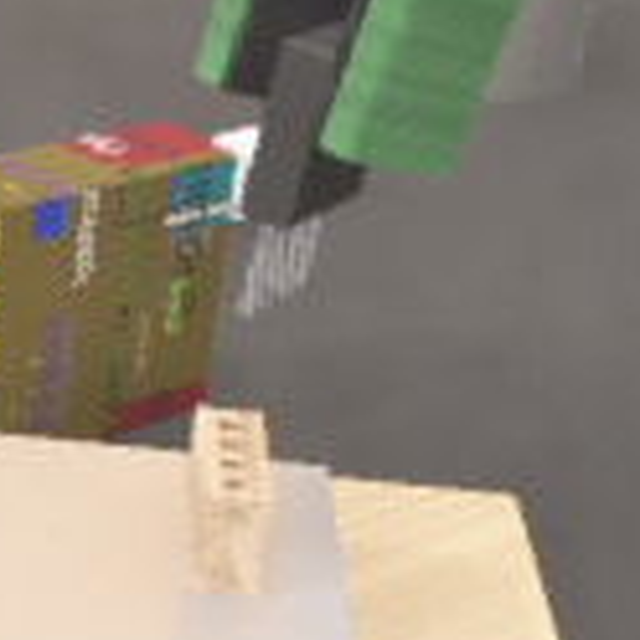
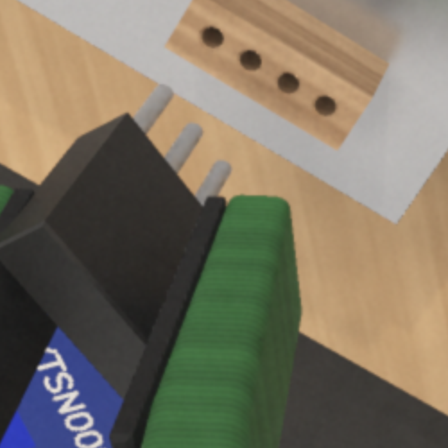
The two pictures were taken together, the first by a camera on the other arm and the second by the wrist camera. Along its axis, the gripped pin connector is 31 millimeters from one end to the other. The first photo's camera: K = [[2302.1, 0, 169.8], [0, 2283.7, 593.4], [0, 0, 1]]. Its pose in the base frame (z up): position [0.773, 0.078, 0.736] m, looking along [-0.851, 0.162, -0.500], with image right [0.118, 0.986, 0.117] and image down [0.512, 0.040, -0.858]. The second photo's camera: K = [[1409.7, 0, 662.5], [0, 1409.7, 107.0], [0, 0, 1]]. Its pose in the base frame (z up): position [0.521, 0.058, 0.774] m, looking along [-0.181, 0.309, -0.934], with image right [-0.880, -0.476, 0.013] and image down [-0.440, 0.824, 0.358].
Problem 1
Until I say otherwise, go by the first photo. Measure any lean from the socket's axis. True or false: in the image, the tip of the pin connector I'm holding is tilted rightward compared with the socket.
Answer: False
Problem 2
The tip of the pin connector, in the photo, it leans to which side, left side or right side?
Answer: left
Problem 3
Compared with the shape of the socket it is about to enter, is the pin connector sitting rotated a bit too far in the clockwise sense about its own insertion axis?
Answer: Yes
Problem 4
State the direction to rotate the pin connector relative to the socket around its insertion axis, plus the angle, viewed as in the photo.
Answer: counterclockwise, 27°
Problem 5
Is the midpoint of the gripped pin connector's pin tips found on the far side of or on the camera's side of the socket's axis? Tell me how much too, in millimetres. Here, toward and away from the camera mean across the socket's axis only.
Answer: 0 mm
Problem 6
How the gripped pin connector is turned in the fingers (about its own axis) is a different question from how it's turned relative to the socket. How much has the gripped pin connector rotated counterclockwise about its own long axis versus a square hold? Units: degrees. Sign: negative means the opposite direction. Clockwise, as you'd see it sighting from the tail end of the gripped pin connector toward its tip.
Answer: 31
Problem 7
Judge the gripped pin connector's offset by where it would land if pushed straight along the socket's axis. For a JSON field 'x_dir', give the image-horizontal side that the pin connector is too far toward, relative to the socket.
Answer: right
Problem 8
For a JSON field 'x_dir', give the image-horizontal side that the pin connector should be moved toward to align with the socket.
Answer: left
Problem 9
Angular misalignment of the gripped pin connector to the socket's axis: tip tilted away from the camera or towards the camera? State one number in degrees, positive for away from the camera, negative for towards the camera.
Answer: -3
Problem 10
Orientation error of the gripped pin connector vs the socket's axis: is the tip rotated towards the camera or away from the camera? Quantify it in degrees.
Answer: Towards, 3°
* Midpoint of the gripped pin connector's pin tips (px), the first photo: (273, 299)
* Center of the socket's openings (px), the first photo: (232, 453)
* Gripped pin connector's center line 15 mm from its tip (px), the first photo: (307, 176)
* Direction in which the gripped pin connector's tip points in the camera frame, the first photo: [-0.23, 0.86, 0.46]
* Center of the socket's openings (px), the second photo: (268, 73)
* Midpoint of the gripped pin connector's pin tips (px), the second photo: (208, 149)
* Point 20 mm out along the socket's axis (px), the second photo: (221, 136)
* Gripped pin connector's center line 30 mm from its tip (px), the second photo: (101, 319)
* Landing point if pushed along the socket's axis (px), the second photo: (257, 84)
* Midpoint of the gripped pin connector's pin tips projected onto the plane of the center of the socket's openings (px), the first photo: (249, 456)
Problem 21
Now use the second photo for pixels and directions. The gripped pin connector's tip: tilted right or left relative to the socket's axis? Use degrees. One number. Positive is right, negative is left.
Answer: 2
